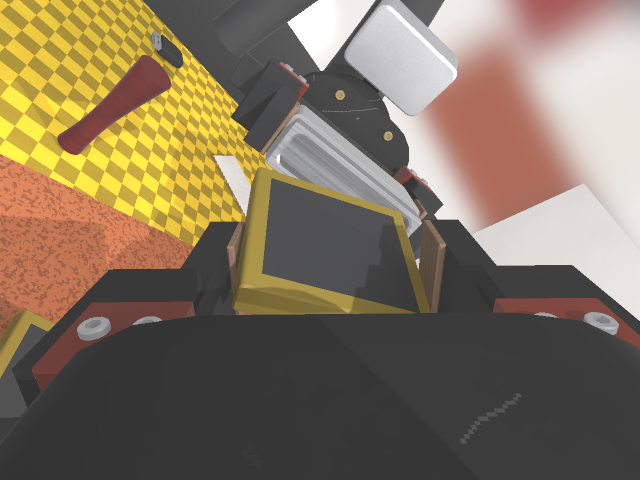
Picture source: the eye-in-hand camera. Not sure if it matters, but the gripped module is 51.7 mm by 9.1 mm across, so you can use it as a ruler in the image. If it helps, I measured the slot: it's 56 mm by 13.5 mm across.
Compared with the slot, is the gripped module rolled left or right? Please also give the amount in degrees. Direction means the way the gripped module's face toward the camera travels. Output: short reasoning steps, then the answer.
Across its leading end, its midline runs from [255, 177] to [394, 221]
Matched to the slot, that would run from [265, 159] to [382, 235]
So it's rolled about 17° left
=> Left, 17°

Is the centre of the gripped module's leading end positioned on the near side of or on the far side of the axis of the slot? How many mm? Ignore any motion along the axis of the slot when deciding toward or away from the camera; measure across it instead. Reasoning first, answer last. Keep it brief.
Leading end at [328, 200], slot at [346, 193]
Gap along the axis ≈ 15.8 mm
Pushed straight in, it lands at [327, 186]
Its miss has a component of 9.7 px to the near side
Scale that way ≈ 2.57 px/mm
Offset = 9.7 / 2.57 = 3.8 mm
=> Near side, 3.8 mm

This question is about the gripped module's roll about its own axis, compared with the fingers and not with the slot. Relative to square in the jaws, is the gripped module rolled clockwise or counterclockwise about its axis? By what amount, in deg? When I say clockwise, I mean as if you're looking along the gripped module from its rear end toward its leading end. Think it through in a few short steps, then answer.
Across its leading end, its midline runs from [255, 177] to [394, 221]
Square in the fingers, that would run from [253, 202] to [403, 198]
So it's rolled about 23° clockwise
=> Clockwise, 23°

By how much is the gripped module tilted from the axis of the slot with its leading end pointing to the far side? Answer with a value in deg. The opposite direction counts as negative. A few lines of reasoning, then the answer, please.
If it were straight, the gripped module would be seen about 19° from end-on
It's seen about 35° from end-on
Its rear end leans 35 - 19 = 16° to the far side, so its leading end points to the near side
=> -16
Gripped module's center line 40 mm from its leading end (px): [336, 288]
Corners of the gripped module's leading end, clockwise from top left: [259, 166], [399, 212], [388, 229], [252, 187]
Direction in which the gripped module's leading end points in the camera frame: [-0.04, -0.65, 0.76]
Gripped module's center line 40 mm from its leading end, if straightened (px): [331, 252]
